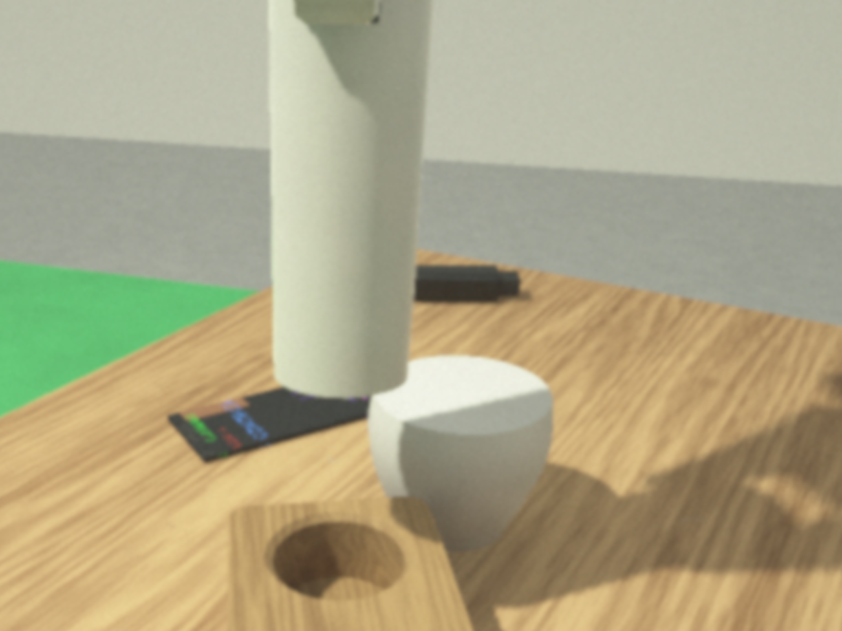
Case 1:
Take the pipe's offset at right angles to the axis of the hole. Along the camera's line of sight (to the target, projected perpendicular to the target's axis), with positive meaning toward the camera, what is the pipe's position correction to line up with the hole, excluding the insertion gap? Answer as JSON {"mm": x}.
{"mm": 10}
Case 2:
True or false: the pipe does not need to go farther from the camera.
True
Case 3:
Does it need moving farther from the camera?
No.
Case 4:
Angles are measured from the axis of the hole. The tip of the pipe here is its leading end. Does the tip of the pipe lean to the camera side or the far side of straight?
It leans to the camera side, by 6°.
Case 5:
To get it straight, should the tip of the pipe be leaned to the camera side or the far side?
Lean it 6° to the far side.
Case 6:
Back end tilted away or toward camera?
away
